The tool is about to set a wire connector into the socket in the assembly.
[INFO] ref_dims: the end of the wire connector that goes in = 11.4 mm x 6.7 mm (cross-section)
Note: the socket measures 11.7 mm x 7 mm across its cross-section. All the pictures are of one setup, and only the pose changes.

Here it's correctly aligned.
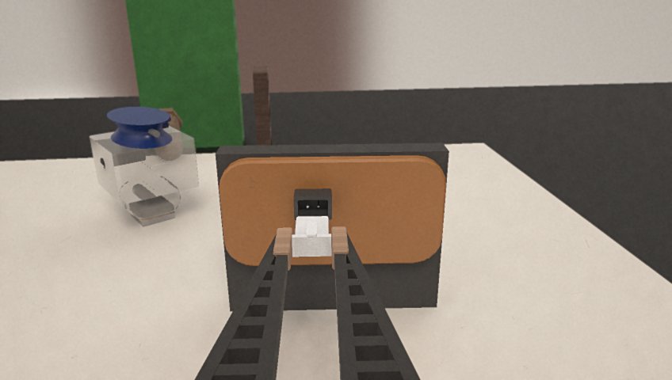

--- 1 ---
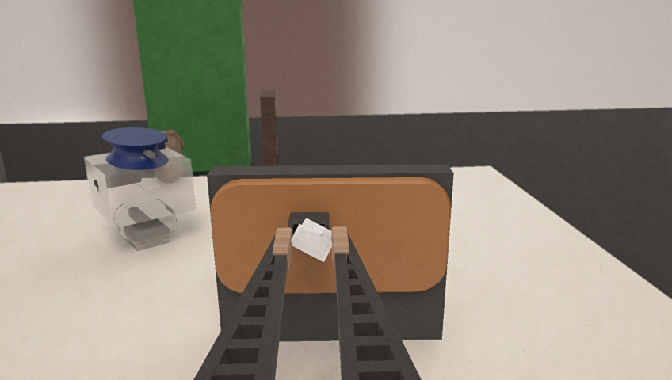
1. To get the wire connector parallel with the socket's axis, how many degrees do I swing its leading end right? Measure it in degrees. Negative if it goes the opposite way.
-5
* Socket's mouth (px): (309, 232)

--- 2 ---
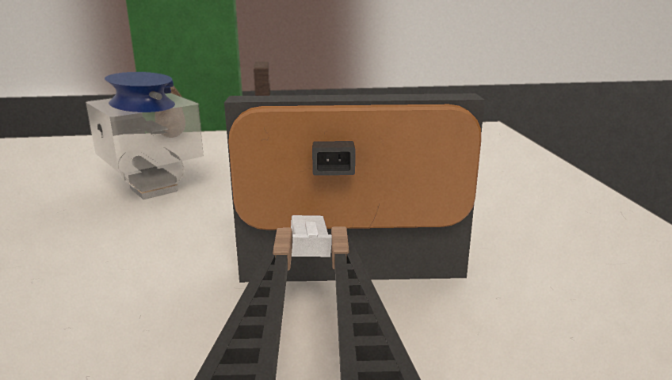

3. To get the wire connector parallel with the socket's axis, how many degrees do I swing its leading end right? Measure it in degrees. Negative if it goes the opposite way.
7
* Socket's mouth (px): (333, 161)

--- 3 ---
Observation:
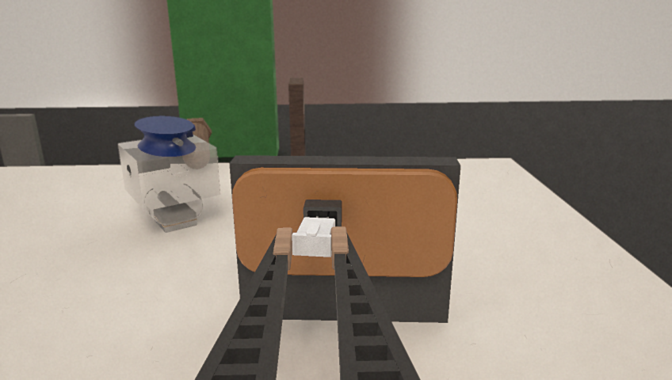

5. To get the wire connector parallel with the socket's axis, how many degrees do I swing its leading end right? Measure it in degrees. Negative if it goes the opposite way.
-5
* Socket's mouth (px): (322, 219)

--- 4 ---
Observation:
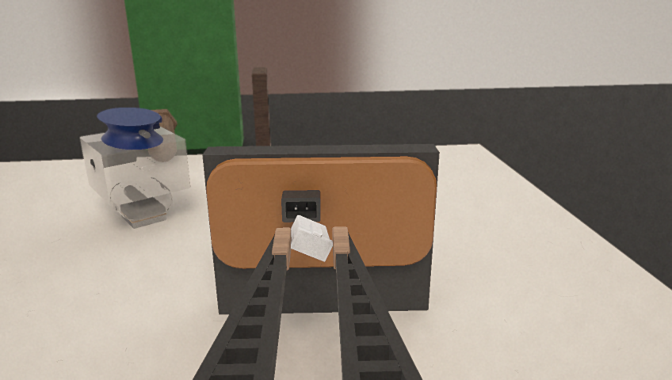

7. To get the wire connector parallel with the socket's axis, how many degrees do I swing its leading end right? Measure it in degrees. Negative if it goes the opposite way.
5
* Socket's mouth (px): (301, 210)

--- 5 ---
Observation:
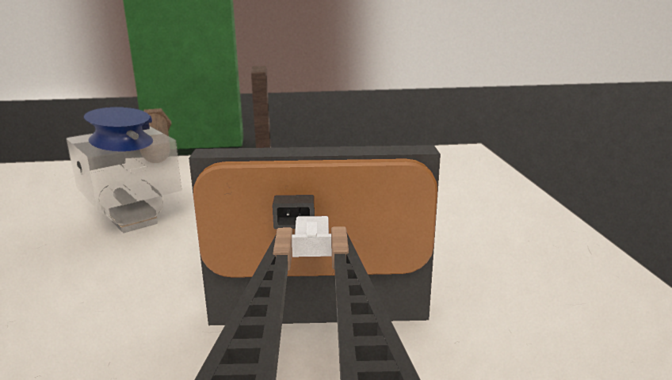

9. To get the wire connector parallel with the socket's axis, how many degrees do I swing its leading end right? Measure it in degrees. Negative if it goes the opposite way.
0
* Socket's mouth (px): (293, 216)

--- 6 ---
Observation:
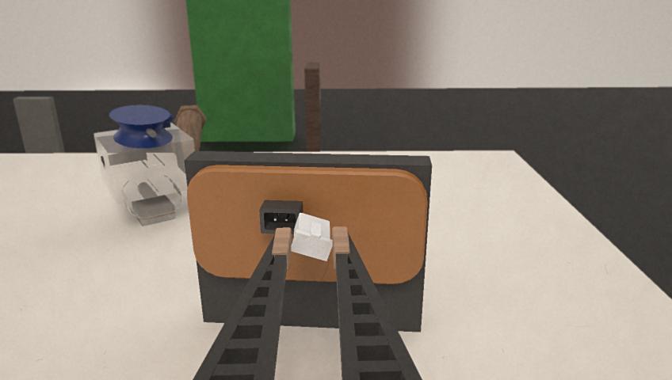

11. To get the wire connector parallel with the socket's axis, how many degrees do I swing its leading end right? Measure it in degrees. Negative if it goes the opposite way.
6
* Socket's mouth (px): (279, 221)

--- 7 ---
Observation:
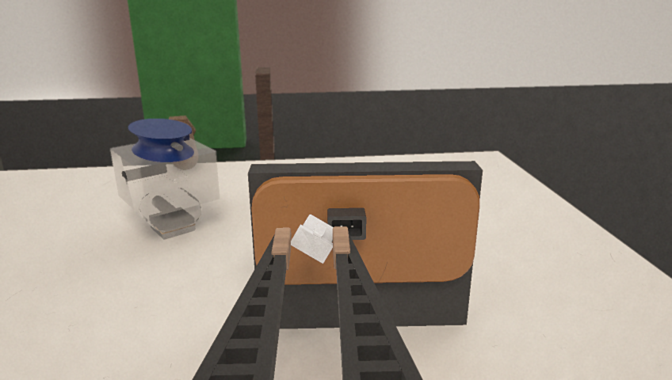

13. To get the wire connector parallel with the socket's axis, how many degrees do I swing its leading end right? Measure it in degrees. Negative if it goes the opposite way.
-8
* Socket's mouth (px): (347, 228)
